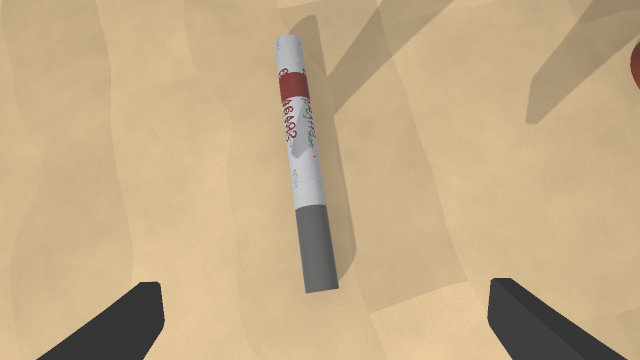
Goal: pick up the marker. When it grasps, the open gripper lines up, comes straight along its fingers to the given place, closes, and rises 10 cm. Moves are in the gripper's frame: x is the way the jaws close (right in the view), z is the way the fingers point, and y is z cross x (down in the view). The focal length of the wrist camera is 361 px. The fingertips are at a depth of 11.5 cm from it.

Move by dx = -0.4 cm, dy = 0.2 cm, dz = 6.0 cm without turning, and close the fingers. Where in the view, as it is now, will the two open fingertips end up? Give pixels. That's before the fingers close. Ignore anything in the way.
(209, 237) and (424, 235)

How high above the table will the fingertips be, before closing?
1.1 cm

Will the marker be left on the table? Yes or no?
No
